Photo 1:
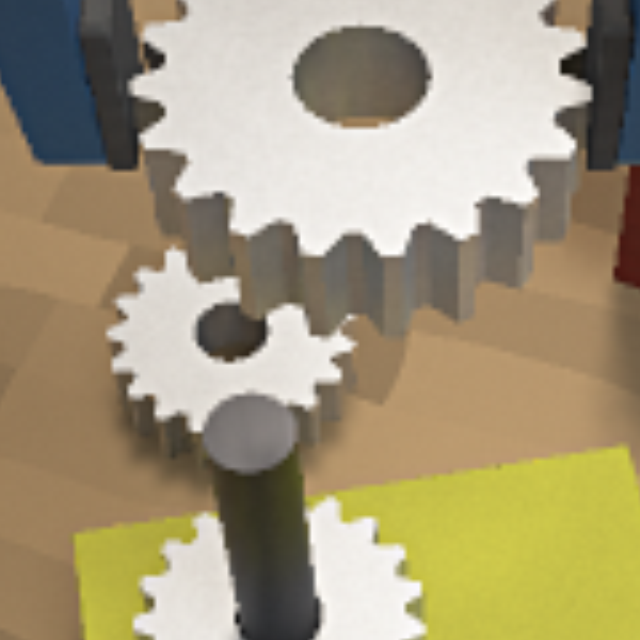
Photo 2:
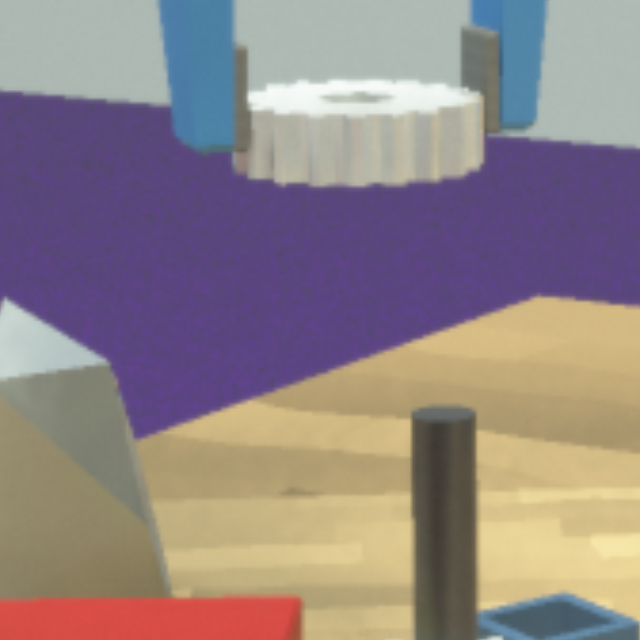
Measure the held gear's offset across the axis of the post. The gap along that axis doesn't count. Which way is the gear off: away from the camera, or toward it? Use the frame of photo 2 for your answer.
toward

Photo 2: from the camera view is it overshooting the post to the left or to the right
to the left

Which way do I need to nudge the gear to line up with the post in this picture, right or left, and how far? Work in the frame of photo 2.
Right, 12.4 mm

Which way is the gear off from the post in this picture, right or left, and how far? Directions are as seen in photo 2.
Left, 12.4 mm
